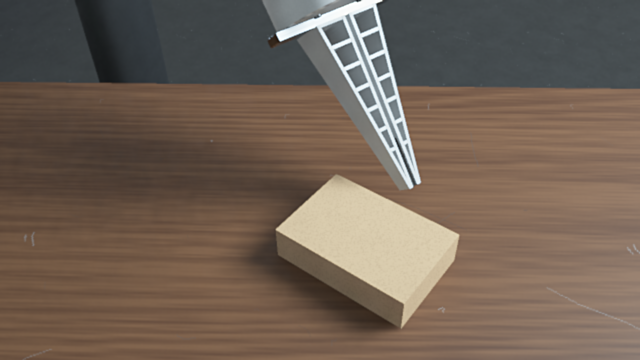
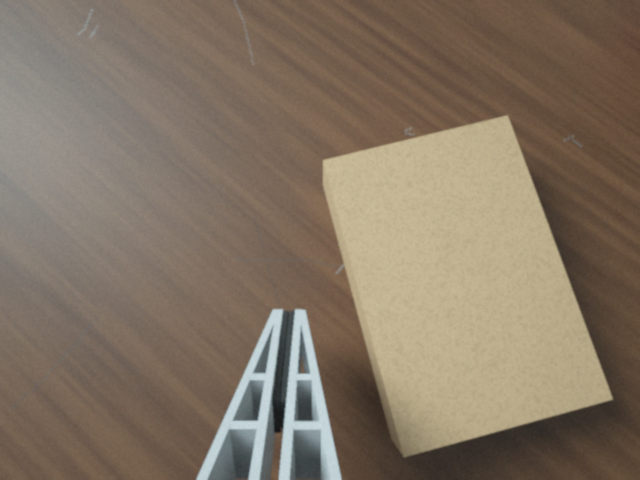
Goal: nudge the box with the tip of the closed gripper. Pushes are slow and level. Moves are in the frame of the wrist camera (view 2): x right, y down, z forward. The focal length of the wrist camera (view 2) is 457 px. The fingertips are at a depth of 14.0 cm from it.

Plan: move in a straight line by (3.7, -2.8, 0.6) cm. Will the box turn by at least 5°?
Yes

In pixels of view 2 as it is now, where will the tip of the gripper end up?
(406, 235)
